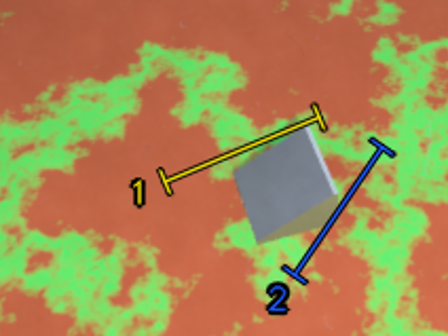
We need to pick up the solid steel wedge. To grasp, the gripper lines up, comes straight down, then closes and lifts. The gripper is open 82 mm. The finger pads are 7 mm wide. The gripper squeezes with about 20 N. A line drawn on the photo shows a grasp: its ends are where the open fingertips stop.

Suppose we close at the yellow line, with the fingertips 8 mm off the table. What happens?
The fingers miss it, and close on air.
